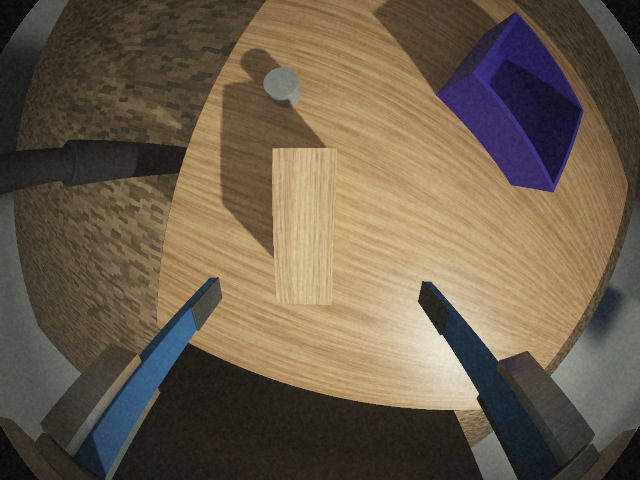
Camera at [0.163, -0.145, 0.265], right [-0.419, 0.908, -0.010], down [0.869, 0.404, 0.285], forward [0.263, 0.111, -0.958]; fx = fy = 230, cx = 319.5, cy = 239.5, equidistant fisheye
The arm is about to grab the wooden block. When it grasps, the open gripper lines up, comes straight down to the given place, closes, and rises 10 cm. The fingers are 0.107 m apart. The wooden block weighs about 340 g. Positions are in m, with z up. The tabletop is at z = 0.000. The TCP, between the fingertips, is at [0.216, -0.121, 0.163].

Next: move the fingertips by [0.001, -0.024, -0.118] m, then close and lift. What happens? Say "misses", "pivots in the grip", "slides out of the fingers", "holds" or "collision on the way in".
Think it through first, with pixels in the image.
Open fingertips: [246, 222] and [353, 224]
Their height above the table: 0.045 m
Way in: clear.
The fingers overlap it by 0.030 m from their tips.
Width at the pads: 0.053 m
Once gripped, the pads press on it head-on.
Weight: about 340 g
Center of mass: [306, 223], 0.002 m horizontally from the middle of where it's gripped
The pads can hold that.
Answer: holds

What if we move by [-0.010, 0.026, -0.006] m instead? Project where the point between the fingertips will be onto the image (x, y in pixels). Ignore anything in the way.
[372, 289]

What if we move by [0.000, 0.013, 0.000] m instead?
[342, 301]

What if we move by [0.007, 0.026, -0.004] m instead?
[357, 315]

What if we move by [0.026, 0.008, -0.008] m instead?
[313, 324]
